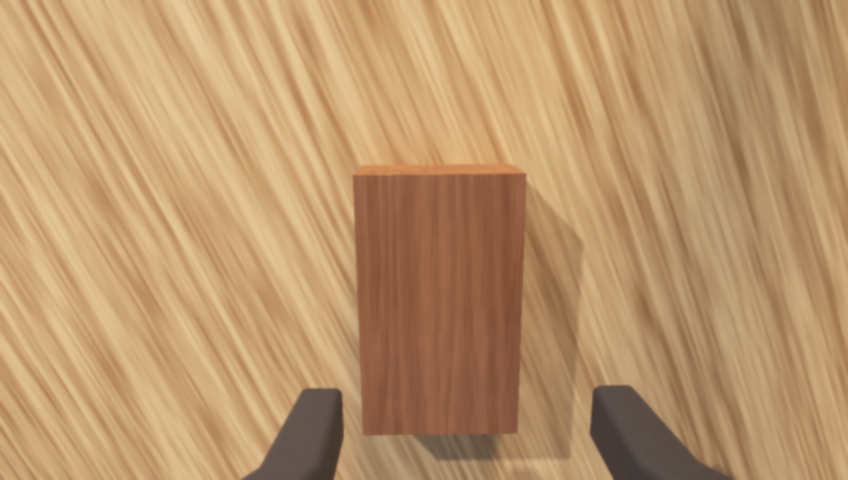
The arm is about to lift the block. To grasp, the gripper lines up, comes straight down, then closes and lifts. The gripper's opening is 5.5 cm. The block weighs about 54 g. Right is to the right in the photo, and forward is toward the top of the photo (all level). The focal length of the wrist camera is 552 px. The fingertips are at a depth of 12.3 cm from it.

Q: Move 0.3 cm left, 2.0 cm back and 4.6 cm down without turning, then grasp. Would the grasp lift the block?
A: Yes

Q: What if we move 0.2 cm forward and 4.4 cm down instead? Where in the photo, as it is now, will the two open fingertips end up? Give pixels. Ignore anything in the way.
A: (363, 330) and (547, 328)

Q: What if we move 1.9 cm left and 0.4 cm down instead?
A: (263, 406) and (503, 403)
